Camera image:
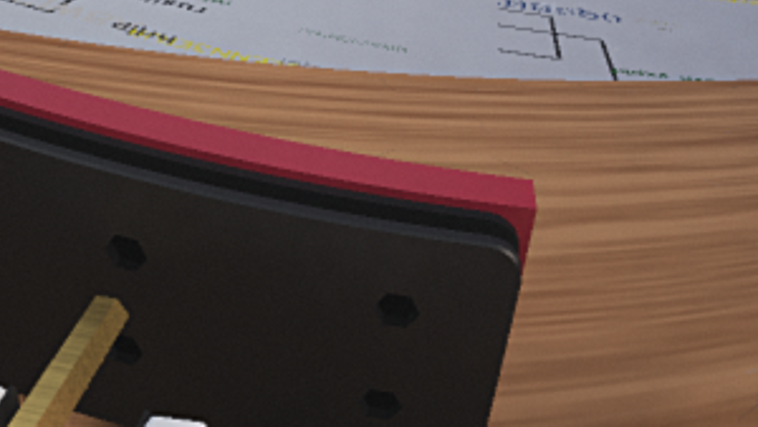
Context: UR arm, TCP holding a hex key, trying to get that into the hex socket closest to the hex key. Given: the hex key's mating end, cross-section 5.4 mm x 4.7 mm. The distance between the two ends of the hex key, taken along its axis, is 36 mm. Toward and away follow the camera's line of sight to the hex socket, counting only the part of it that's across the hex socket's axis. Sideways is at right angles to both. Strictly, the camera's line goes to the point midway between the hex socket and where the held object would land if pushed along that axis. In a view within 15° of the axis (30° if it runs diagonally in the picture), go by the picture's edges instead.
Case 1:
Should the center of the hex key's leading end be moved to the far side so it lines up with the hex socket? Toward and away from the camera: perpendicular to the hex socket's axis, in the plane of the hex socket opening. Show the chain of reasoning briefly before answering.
Tip at x=109, y=310, hex socket at x=125, y=253
Gap along the axis ≈ 6.3 mm
Pushed straight in, it lands at x=125, y=285
Its miss has a component of 27.3 px to the far side
Scale that way ≈ 5.75 px/mm
Offset = 27.3 / 5.75 = 4.7 mm
Answer: no
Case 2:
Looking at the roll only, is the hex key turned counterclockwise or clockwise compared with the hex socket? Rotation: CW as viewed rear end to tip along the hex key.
counterclockwise
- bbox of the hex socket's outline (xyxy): [105, 235, 146, 271]
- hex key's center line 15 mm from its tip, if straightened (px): x=67, y=378
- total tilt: 0°
